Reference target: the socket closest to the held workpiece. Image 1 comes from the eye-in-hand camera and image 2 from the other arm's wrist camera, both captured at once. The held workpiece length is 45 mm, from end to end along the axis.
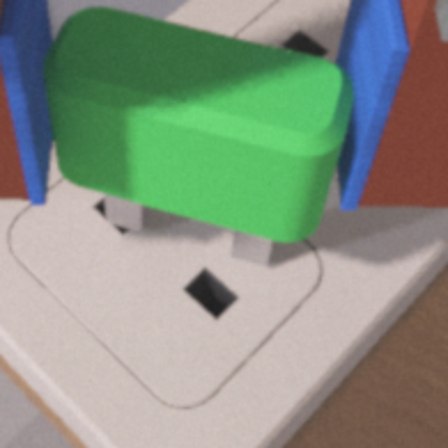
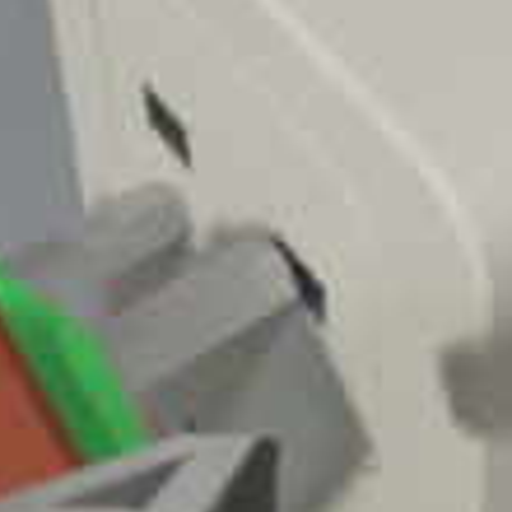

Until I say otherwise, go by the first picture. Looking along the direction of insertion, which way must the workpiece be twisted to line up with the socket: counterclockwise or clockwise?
clockwise
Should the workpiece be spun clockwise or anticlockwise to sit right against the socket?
clockwise
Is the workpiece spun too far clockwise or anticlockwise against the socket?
anticlockwise
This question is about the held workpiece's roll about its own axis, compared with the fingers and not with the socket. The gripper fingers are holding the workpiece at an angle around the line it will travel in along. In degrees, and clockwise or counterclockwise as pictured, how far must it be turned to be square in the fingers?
17 degrees, counterclockwise
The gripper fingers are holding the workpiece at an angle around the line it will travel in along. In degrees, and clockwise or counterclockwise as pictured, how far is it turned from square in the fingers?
17 degrees, clockwise
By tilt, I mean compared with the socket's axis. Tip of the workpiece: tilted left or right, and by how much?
Left by 2°
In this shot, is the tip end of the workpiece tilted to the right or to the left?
It's tilted to the left.
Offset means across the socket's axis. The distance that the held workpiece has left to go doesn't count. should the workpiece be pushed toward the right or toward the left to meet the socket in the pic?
toward the left
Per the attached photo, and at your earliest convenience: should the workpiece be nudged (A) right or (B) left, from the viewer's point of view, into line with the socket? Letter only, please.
B
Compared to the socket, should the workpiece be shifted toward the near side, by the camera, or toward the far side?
Toward the near side, 2.4 mm.
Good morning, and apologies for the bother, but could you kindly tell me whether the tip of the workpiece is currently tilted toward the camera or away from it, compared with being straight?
Toward
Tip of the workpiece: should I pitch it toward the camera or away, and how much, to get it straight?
Away, 4°
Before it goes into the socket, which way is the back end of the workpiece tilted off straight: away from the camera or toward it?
The back end is tilted 4° away from the camera.
